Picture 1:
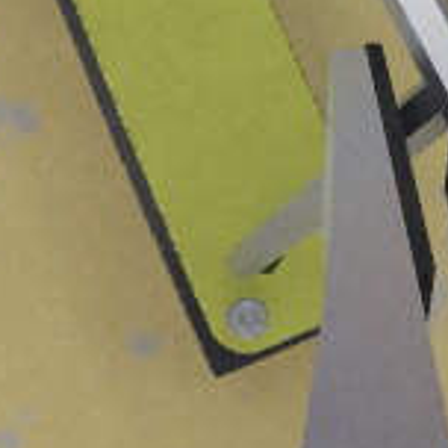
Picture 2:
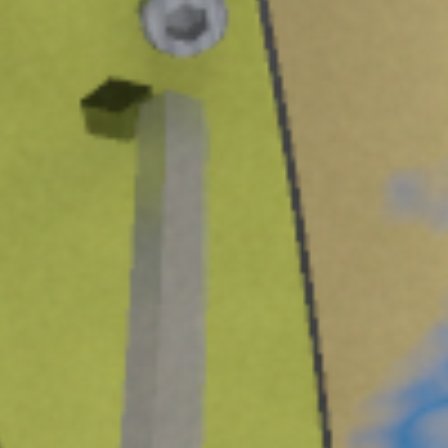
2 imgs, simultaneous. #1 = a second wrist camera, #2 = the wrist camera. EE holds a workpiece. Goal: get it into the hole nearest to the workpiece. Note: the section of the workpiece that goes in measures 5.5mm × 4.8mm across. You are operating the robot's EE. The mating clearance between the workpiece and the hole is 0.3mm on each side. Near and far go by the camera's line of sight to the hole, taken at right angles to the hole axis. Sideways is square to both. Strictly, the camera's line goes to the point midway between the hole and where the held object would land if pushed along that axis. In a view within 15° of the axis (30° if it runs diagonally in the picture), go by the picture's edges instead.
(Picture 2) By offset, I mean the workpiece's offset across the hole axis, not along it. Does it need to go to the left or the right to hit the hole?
left
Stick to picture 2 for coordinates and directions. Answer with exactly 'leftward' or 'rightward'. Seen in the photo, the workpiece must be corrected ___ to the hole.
leftward
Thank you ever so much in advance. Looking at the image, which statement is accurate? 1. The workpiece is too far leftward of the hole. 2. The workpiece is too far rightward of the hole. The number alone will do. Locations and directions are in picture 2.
2
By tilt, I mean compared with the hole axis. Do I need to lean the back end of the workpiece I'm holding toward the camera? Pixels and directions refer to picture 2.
Yes.
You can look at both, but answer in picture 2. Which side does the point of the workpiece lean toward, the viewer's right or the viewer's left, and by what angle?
The viewer's right, 12°
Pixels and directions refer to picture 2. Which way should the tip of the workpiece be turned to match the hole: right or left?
Left
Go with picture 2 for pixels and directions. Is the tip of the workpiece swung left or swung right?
It's swung right.
